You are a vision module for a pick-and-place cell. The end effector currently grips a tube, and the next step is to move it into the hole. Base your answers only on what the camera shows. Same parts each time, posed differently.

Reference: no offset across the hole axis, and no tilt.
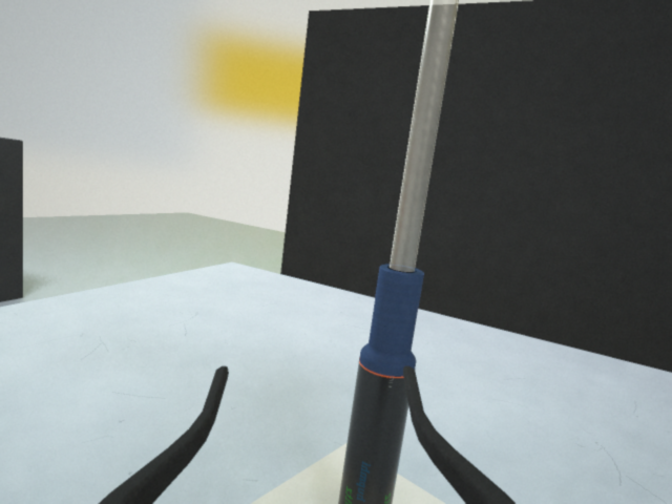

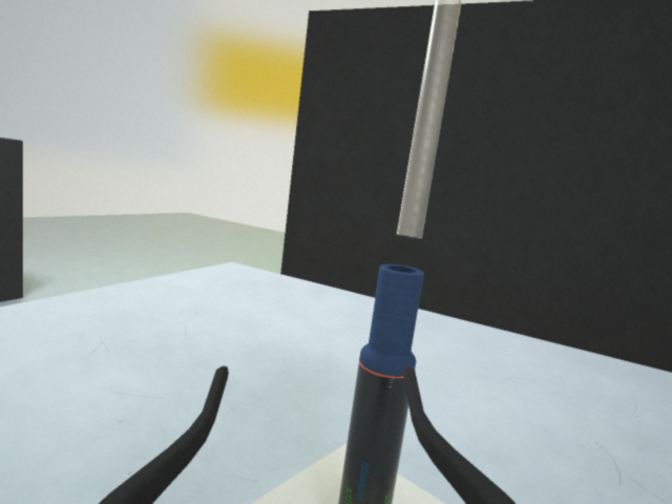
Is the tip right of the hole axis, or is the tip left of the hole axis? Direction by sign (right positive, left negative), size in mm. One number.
0.8

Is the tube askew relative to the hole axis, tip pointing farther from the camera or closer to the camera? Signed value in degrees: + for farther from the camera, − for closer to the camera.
-8.9
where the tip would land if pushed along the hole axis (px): (404, 268)
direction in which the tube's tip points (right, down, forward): [-0.16, 0.99, 0.02]
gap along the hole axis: 12.6 mm

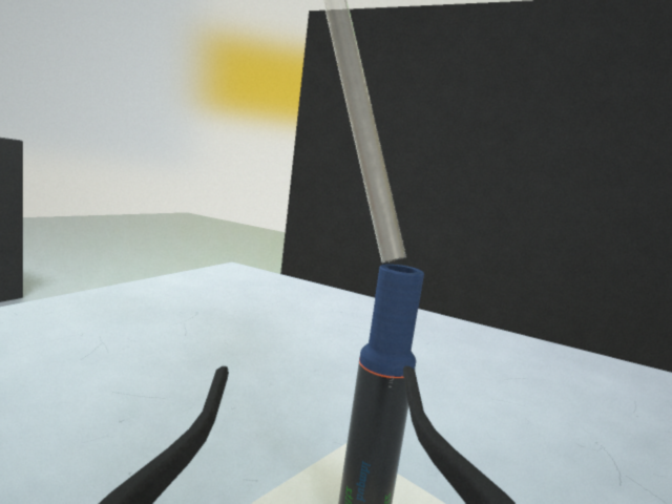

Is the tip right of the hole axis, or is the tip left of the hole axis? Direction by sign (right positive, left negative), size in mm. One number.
-3.4

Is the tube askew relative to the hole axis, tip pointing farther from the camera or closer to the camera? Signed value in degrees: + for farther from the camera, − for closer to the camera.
-13.9
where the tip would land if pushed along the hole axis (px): (393, 266)
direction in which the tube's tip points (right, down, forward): [0.21, 0.97, -0.11]
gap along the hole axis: 2.7 mm

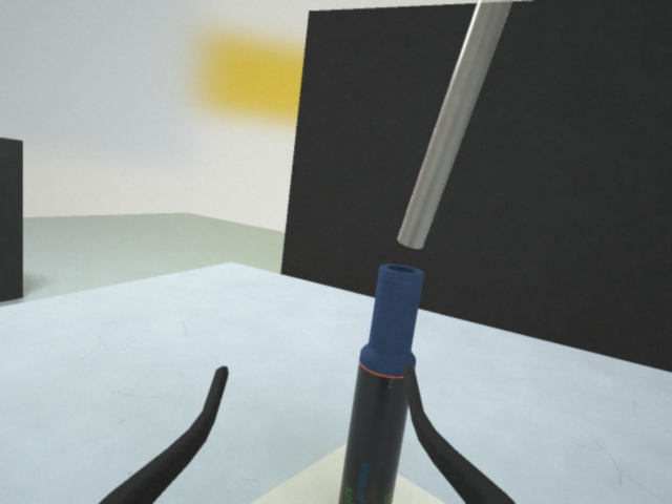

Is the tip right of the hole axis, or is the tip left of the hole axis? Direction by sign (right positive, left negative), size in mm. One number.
1.4

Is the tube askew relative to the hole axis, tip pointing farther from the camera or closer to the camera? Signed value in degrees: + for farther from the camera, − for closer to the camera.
11.9
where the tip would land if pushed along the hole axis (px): (405, 272)
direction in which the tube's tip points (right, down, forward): [-0.25, 0.89, 0.39]
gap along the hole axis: 11.0 mm

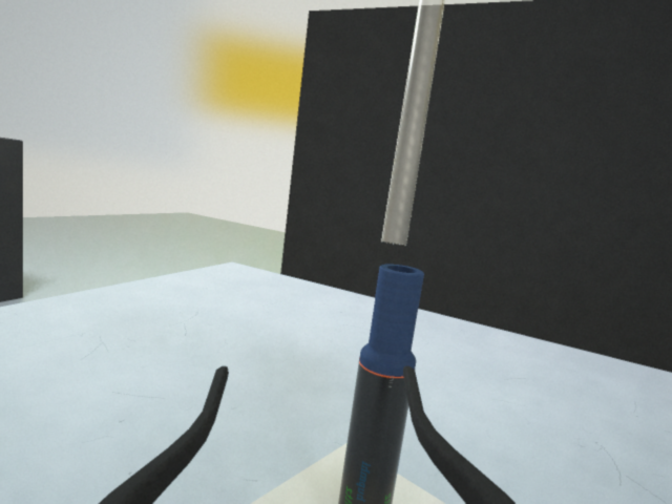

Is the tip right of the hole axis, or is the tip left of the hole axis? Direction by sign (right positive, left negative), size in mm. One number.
-4.5

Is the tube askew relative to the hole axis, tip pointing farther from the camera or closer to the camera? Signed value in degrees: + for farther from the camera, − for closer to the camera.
-10.6
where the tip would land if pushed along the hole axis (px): (390, 267)
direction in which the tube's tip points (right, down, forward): [-0.16, 0.99, -0.01]
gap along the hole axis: 9.2 mm

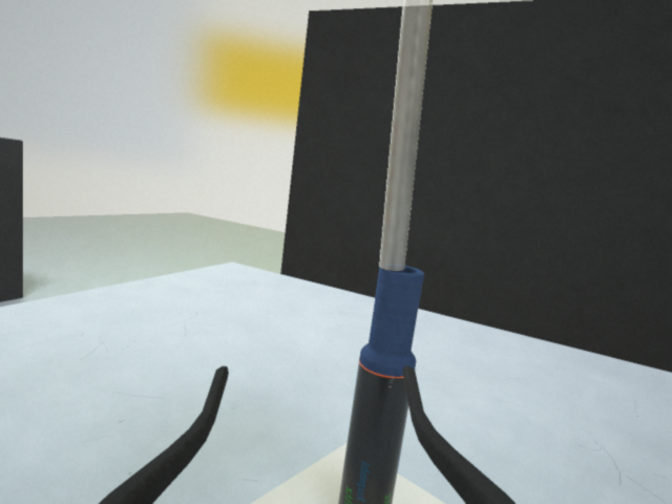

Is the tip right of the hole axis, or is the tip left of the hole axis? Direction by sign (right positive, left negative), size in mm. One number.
-3.8

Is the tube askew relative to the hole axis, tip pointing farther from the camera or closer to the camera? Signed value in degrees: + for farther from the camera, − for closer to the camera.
4.0
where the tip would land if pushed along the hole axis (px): (391, 268)
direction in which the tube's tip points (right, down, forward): [-0.06, 0.97, 0.24]
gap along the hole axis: 0.6 mm

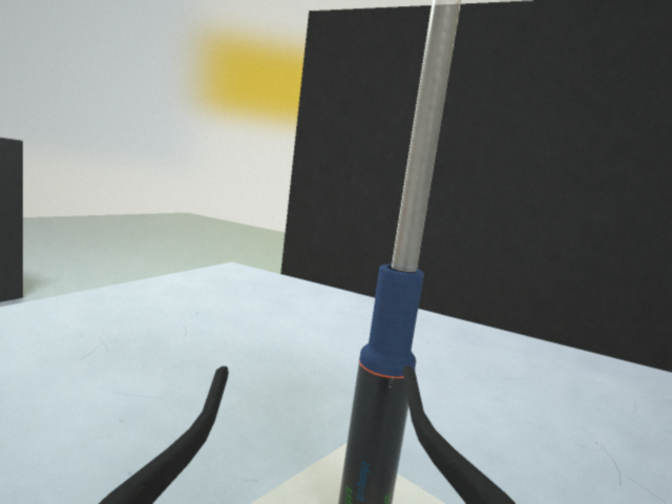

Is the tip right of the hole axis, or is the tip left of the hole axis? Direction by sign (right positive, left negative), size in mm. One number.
0.7

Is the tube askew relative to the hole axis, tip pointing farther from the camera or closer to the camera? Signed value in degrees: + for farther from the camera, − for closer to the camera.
0.0
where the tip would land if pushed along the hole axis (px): (403, 269)
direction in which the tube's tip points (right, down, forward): [-0.13, 0.98, 0.18]
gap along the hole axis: 0.2 mm

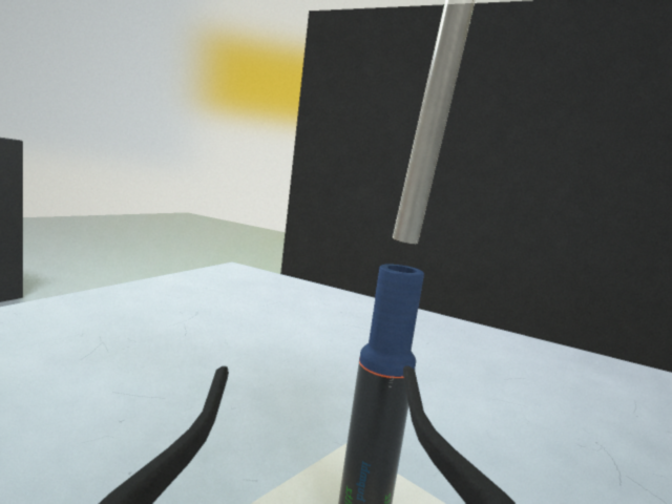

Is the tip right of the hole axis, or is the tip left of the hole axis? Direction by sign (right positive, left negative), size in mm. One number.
-0.5

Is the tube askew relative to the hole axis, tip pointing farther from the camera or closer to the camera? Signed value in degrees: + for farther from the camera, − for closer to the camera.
1.2
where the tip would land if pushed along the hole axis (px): (400, 269)
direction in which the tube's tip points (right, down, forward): [-0.19, 0.96, 0.21]
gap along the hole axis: 11.2 mm
